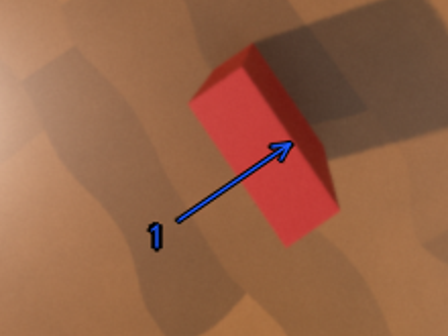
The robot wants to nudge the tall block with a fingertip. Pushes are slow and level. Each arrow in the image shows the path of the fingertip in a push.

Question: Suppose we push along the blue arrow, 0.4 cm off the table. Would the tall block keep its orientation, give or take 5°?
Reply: No
